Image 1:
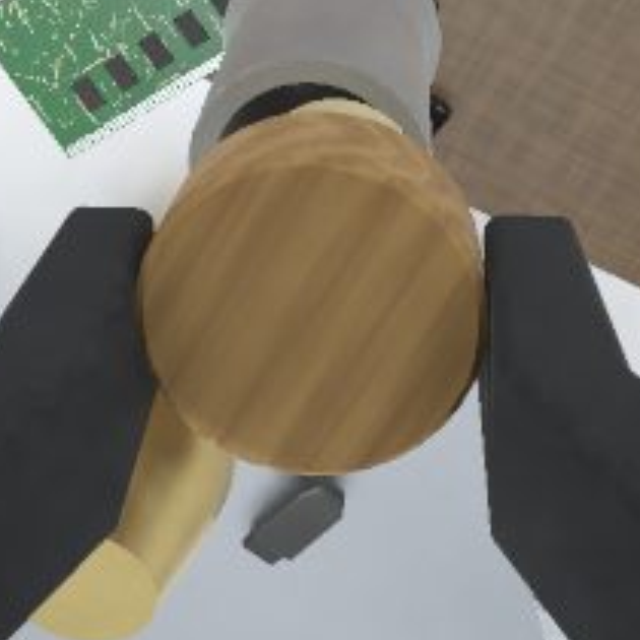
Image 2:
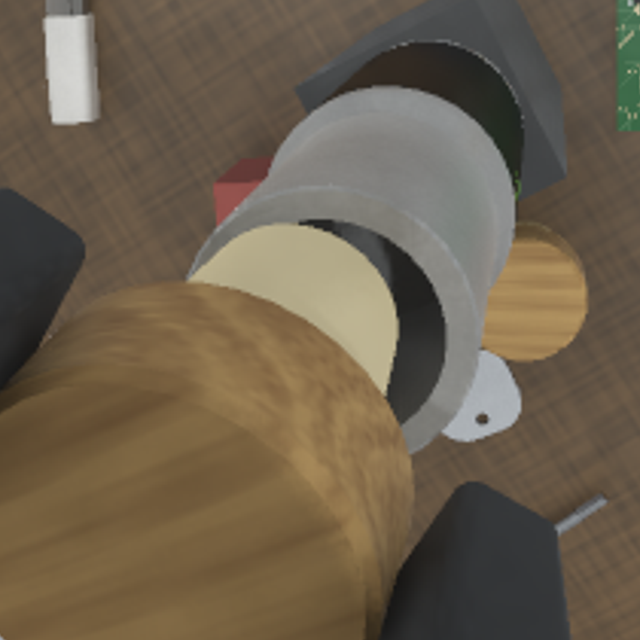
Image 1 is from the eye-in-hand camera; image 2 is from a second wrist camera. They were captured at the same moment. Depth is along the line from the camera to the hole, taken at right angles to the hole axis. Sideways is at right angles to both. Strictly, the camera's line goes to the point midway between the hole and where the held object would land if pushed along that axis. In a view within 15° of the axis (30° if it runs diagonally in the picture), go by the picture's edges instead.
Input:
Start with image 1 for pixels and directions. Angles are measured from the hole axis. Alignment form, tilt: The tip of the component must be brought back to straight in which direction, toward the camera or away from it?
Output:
The tip must be brought back 7° toward the camera.
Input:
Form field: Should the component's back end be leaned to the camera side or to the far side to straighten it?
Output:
The back end should be leaned 7° to the far side.
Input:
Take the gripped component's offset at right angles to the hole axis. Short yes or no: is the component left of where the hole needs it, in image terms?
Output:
No
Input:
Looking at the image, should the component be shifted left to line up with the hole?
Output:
Yes
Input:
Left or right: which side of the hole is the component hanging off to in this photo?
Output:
right
